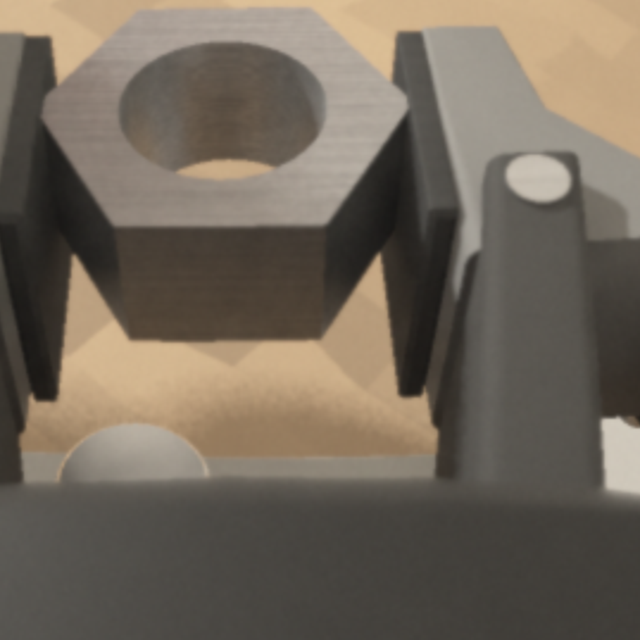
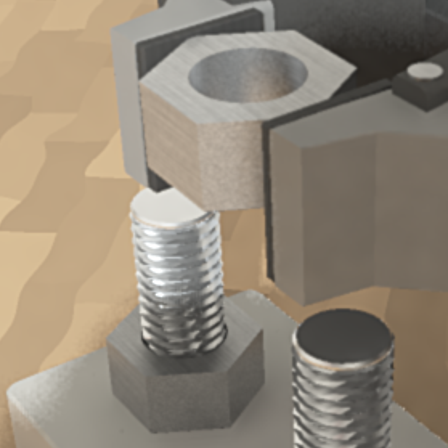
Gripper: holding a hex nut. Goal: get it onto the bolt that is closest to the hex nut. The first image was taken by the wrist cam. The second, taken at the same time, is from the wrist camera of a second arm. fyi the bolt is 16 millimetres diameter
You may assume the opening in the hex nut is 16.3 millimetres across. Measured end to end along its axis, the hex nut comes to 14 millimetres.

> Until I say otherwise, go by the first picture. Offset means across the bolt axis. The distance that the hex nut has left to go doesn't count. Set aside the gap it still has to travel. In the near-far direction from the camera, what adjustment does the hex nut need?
Move it nearer the camera.
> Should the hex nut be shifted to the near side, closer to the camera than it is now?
Yes
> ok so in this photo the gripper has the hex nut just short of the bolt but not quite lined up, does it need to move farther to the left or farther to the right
farther to the left
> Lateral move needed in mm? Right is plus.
-10.2 mm
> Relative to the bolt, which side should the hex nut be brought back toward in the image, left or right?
Left
